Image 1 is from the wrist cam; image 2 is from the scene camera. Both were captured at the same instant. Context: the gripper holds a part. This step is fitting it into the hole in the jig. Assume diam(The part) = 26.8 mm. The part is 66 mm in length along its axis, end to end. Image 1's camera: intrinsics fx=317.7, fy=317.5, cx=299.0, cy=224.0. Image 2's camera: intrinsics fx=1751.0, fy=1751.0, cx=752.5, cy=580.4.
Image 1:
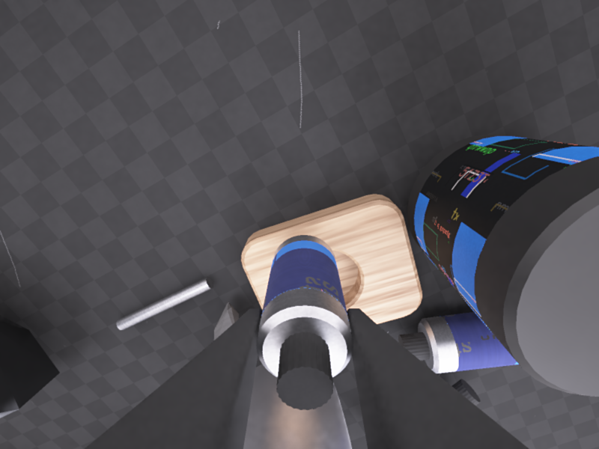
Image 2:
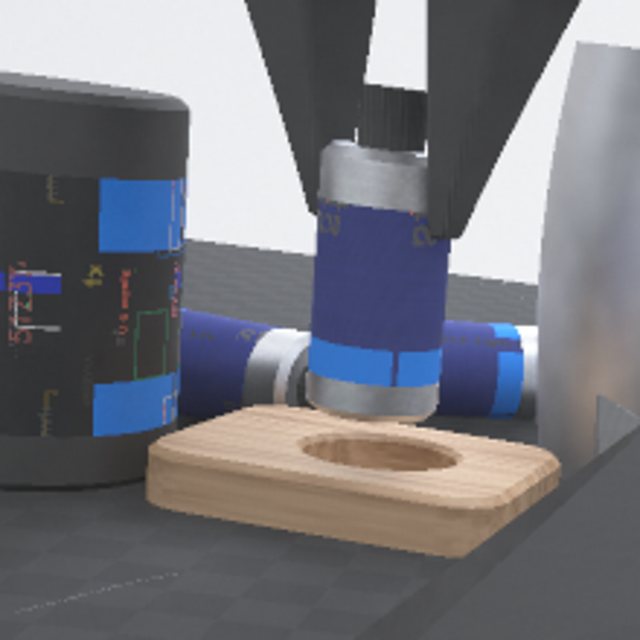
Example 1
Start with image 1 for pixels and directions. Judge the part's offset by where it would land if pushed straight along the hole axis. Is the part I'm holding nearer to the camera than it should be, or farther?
It's nearer than it should be.
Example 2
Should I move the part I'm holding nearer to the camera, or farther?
I should move it farther.
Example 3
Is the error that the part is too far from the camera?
No
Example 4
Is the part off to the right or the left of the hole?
It's off to the left.
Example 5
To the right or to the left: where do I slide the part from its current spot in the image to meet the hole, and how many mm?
To the right, 9.3 mm
